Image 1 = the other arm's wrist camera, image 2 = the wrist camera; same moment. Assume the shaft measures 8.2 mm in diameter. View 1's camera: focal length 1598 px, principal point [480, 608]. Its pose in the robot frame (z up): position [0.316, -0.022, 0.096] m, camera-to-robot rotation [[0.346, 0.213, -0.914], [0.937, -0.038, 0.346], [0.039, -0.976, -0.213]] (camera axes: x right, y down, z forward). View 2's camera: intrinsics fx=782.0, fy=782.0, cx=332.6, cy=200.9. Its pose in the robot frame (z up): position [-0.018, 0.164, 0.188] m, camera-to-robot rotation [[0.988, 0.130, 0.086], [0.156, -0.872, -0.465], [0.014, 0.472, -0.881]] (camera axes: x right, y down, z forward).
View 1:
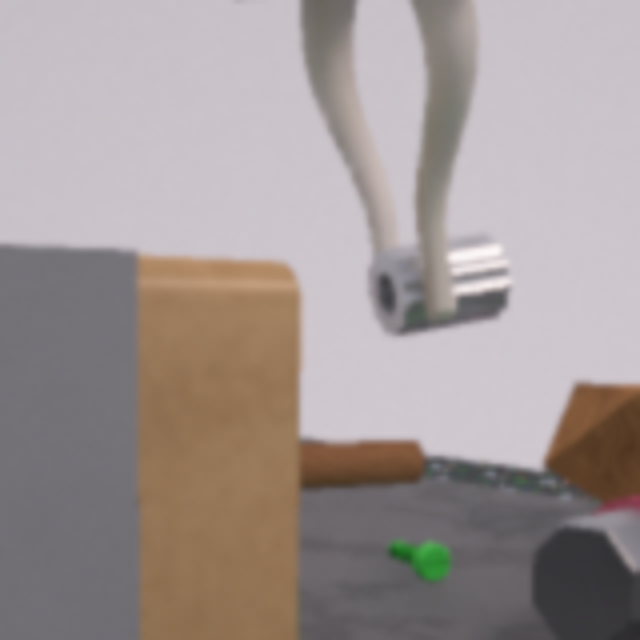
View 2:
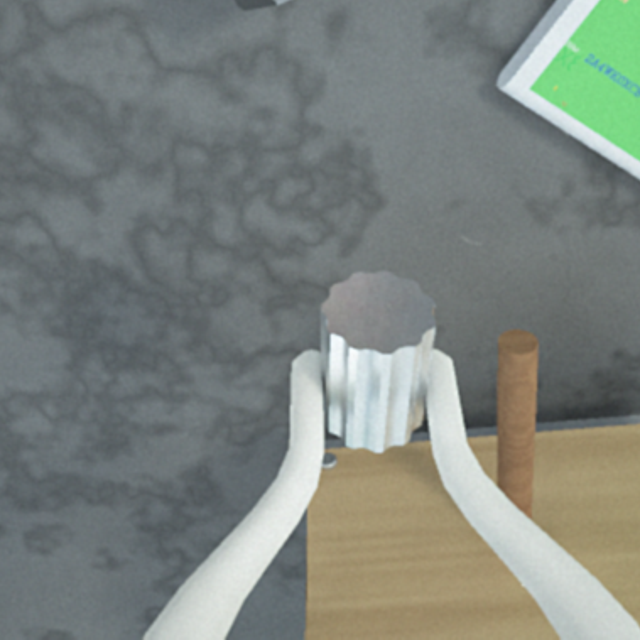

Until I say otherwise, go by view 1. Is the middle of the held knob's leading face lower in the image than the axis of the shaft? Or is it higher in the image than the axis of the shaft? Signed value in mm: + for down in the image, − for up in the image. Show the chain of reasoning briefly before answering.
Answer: Leading end at [386, 293], shaft at [412, 461]
Gap along the axis ≈ 12.5 mm
Pushed straight on, it lands at [331, 292]
Its miss has a component of 169.7 px up in the image
Scale that way ≈ 5.33 px/mm
Offset = 169.7 / 5.33 = 31.8 mm
=> -31.8
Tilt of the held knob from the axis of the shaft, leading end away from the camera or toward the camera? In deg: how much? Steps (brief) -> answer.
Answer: Leading end at [386, 293]
20 mm back along its center line: [473, 278]
If it were straight, that would be at [469, 295]
The difference has a component of 6.4 px toward the camera
At about 2.75 px/mm, that's 6.4 / 2.75 = 2.3 mm
Its tail end leans asin(2.3 / 20) = 7° that way, so its leading end points away from the camera
=> Away, 7°
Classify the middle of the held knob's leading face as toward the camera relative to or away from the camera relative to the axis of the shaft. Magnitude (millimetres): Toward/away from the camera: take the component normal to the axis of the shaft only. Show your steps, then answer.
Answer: View 1: leading end at [386, 293], shaft at [412, 461]
View 2: leading end at [372, 407], shaft at [518, 341]
Let g be the gap along the axis, d the offset away from view 1's camera, and s the offset downward in view 1
s ≈ -31.8 mm
In view 1 it looks -3.6 mm out along the axis: 0.85 g - 0.53 d - 0.03 s = -3.6
In view 2 it looks -23.8 mm across the axis (right is positive): -0.99 d - 0.15 s = -23.8
Solving: g = 12.6 mm, d = 28.9 mm
=> Away, 28.9 mm
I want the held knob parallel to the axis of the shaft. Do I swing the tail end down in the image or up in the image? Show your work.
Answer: Leading end at [386, 293]
20 mm back along its center line: [473, 278]
If it were straight, that would be at [469, 295]
The difference has a component of 16.3 px up in the image
At about 4.94 px/mm, that's 16.3 / 4.94 = 3.3 mm
Its tail end leans asin(3.3 / 20) = 9° that way, so its leading end points down in the image
=> Down
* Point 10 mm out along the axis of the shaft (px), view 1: [458, 459]
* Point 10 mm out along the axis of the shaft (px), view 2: [518, 302]
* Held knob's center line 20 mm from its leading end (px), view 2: [377, 326]
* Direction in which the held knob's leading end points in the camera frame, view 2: [-0.01, 0.79, 0.62]
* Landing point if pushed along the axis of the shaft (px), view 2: [377, 461]
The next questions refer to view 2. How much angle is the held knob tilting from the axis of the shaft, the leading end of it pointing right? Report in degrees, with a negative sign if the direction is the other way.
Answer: -7
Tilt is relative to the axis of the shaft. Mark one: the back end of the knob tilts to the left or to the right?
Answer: right
